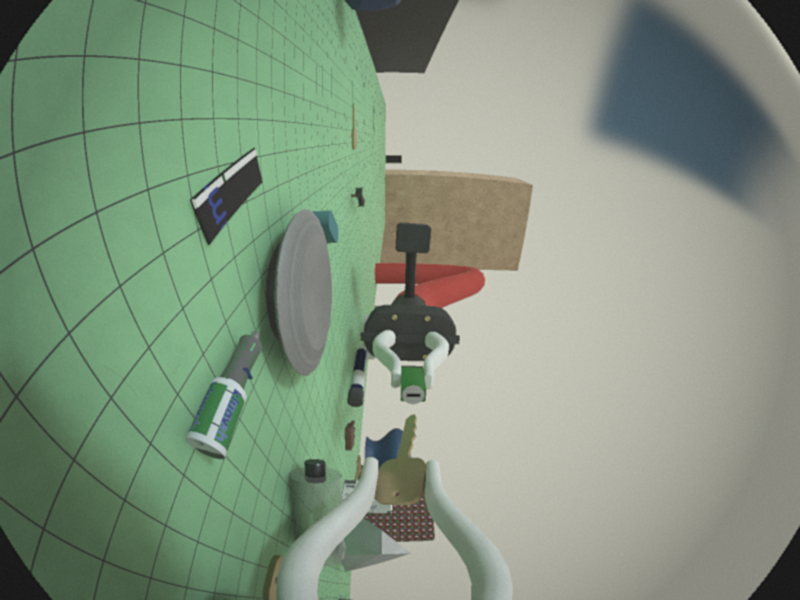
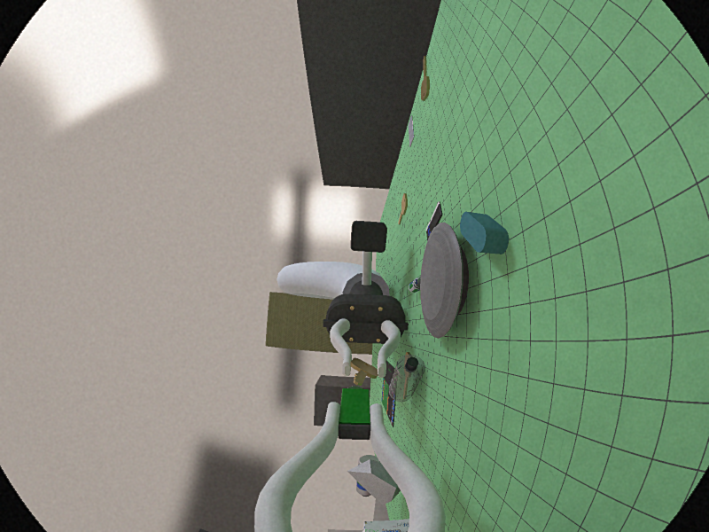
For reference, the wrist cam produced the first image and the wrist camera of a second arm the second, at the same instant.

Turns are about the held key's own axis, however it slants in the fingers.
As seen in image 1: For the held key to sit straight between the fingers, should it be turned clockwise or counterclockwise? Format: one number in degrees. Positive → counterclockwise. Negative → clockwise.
-26
